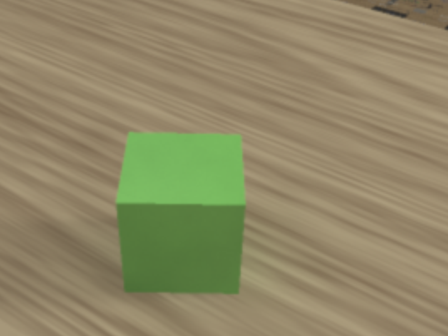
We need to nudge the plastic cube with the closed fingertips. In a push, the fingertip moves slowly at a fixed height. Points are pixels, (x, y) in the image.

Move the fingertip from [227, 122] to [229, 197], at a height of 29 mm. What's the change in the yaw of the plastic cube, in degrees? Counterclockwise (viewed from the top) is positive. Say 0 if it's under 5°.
-22
